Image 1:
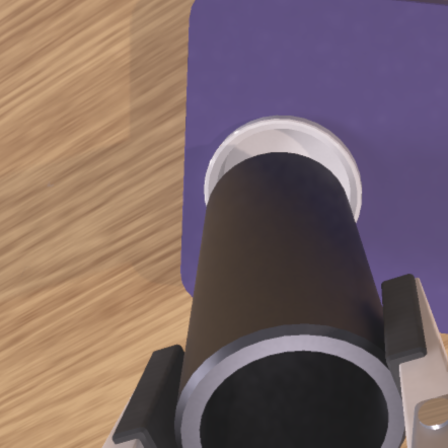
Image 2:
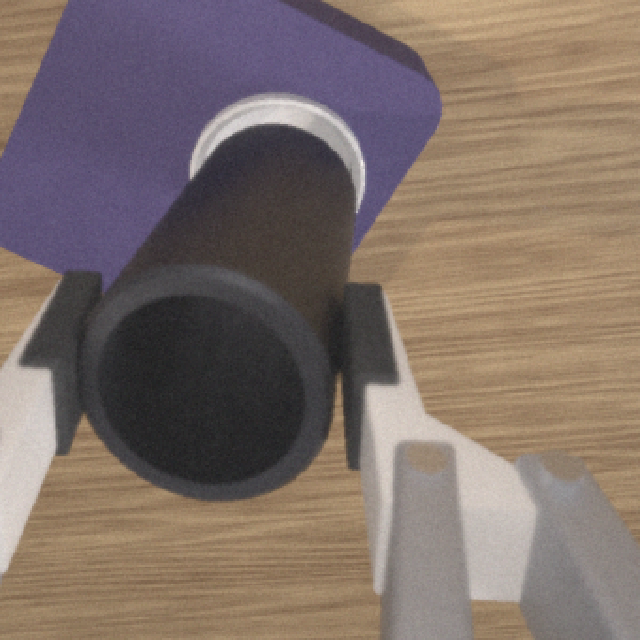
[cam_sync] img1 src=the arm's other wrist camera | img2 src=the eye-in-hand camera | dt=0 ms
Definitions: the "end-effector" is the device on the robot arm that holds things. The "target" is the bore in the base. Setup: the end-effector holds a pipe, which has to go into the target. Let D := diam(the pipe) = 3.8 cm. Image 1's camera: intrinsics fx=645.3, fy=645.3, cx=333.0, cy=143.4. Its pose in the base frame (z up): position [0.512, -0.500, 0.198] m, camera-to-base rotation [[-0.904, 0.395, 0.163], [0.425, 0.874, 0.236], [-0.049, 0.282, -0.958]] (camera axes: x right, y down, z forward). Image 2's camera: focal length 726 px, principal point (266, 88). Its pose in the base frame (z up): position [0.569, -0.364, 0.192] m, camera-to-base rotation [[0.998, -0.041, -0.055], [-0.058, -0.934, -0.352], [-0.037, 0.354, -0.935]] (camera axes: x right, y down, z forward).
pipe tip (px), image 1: (278, 219)
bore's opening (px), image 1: (282, 195)
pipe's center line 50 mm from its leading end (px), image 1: (288, 339)
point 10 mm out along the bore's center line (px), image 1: (277, 209)
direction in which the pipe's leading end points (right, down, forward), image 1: [-0.12, -0.35, 0.93]
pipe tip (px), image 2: (275, 200)
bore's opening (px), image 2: (277, 181)
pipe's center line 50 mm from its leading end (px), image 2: (231, 310)
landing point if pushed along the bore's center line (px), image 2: (277, 175)
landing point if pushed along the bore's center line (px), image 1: (284, 200)
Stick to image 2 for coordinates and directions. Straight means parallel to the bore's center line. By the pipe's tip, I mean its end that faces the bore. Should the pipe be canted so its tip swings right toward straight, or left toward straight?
Left
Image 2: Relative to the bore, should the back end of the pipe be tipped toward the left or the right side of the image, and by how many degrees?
Toward the right side, 7 degrees
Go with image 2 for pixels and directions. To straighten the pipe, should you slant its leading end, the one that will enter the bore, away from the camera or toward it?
toward
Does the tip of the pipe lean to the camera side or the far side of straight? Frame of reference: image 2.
It leans to the far side, by 7°.
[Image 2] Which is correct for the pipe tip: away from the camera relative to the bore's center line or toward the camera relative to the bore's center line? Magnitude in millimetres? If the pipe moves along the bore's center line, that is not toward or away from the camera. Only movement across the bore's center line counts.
toward, 1.6 mm
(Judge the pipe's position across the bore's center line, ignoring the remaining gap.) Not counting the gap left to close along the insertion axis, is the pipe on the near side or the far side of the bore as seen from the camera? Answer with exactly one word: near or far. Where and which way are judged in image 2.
near
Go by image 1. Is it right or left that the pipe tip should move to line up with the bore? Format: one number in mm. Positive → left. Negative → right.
1.1
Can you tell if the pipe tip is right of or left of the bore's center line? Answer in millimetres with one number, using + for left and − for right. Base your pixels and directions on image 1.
-1.1
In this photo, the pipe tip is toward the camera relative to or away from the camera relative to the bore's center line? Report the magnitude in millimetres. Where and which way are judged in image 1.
away, 1.2 mm
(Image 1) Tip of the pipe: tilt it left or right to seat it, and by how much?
Right by 10°
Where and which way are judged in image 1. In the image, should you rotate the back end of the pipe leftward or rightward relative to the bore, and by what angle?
Leftward, 10°
